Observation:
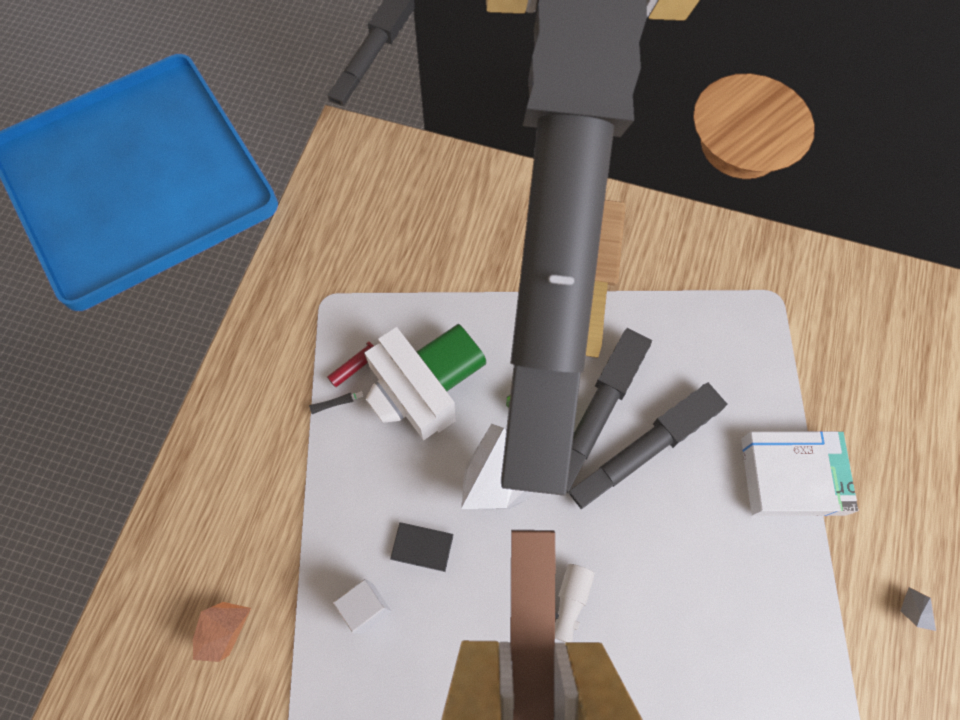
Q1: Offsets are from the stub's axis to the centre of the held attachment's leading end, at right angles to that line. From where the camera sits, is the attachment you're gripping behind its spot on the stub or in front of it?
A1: Behind
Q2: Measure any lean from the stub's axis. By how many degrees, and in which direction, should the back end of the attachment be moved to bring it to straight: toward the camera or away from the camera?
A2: 6°, away from the camera
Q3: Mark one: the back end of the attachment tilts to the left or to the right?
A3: right
